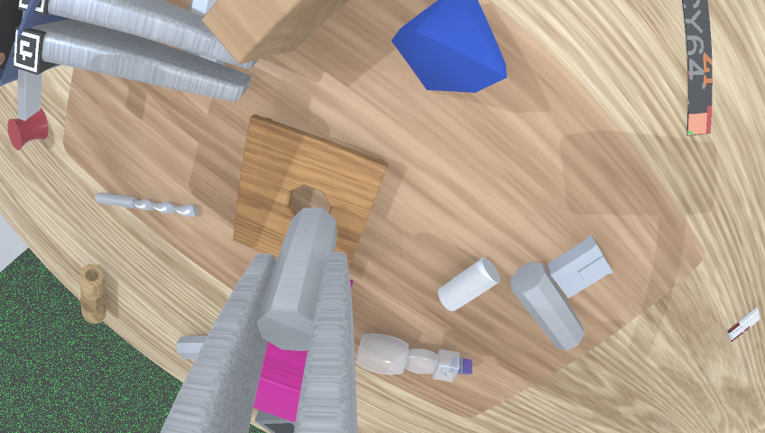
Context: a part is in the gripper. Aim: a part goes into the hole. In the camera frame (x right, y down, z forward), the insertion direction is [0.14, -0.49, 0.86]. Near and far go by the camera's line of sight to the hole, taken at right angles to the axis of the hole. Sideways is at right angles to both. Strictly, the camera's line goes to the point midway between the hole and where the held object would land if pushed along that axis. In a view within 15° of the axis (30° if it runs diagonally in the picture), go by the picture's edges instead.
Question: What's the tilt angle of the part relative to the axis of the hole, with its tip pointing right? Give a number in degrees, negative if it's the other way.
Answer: -9

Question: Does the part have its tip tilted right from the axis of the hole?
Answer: no

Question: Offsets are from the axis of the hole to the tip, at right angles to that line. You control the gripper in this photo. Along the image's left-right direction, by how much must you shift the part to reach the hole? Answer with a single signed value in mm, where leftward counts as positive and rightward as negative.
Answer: +7 mm

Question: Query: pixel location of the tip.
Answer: (314, 227)

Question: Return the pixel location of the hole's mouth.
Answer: (308, 207)

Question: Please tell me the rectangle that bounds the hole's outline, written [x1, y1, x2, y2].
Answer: [287, 187, 329, 226]

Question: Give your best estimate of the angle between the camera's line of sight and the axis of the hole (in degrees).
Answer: 35°

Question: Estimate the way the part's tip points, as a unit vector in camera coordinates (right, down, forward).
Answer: [-0.02, -0.52, 0.85]

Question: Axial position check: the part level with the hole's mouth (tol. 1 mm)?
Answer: no

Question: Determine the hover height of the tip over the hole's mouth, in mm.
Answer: 11 mm

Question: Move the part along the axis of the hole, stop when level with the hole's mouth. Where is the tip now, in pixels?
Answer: (322, 213)

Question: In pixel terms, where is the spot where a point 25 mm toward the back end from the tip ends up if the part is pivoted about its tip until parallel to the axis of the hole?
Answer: (293, 263)
